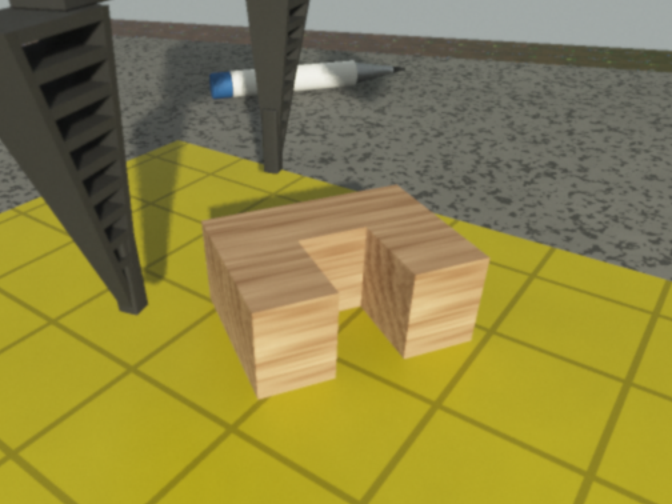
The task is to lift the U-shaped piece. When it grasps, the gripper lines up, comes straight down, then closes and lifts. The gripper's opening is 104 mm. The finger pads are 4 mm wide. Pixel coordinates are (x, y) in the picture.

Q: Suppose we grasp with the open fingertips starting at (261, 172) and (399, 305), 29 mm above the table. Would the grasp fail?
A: No.
